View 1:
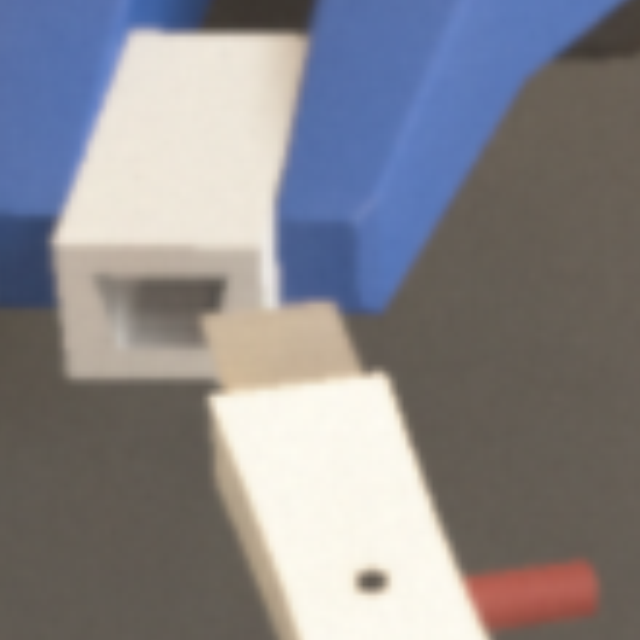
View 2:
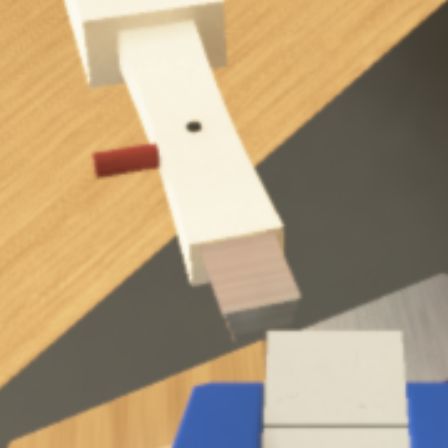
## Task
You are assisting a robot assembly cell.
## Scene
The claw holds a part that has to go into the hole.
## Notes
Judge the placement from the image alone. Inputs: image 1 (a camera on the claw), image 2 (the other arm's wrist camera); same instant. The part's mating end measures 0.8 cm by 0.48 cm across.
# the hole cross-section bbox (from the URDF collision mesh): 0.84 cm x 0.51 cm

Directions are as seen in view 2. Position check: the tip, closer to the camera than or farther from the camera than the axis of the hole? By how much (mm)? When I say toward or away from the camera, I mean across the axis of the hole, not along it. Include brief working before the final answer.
View 2: tip at [262, 323], hole at [334, 366]
View 1: tip at [268, 342], hole at [163, 312]
Let g be the gap along the axis, d the offset away from view 2's camera, and s the offset to the right in view 2
s ≈ -7.1 mm
In view 2 it looks 4.3 mm out along the axis: 0.71 g - 0.7 d - 0.03 s = 4.3
In view 1 it looks -0.2 mm out along the axis: 0.49 g + 0.82 d + 0.3 s = -0.2
Solving: g = 5.1 mm, d = -0.7 mm
Answer: 0.7 mm closer

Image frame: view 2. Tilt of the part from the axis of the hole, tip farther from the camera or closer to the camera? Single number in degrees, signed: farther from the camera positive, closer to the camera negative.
-1

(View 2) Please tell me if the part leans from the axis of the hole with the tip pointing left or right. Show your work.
Tip at [262, 323]
50 mm back along its center line: [164, 66]
If it were straight, that would be at [276, 55]
The difference has a component of 110.9 px left
At about 7.77 px/mm, that's 110.9 / 7.77 = 14.3 mm
Its rear end leans asin(14.3 / 50) = 17° that way, so its tip points right
Answer: right
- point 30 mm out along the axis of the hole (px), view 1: [85, 575]
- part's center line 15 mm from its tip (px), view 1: [314, 466]
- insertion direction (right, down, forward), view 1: [0.00, -0.59, 0.81]
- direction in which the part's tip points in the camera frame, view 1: [-0.28, -0.58, 0.77]
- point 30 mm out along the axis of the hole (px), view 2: [332, 178]
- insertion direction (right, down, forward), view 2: [0.00, 0.60, -0.80]
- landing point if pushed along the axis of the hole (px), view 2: [260, 359]
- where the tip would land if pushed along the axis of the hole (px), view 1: [277, 302]
